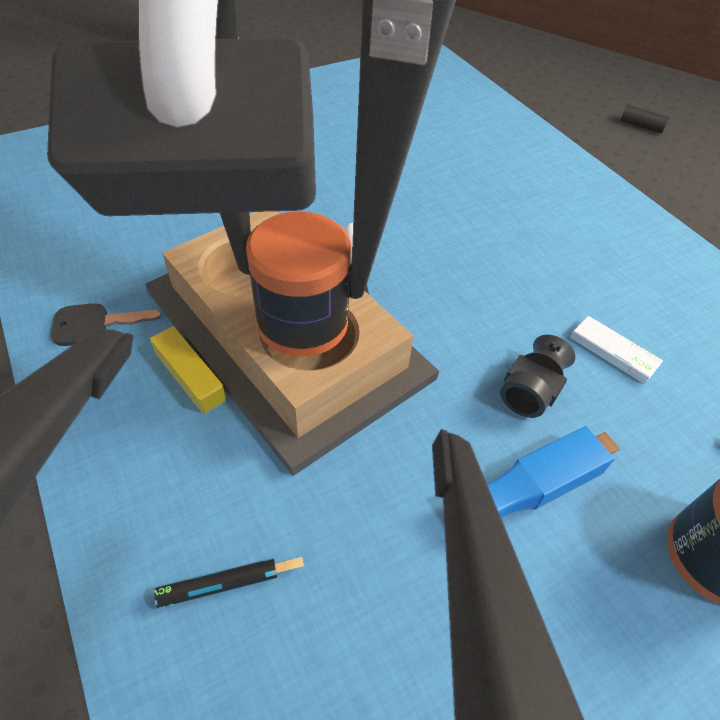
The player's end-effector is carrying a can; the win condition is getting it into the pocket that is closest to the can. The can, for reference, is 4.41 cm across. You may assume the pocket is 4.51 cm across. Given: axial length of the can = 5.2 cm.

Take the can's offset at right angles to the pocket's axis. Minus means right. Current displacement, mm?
3.2 mm
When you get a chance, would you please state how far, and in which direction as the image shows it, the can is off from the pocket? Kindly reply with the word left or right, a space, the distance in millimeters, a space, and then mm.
left 3.2 mm
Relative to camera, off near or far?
Far
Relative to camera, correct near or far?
Near
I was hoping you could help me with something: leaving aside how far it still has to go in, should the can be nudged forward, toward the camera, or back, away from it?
forward
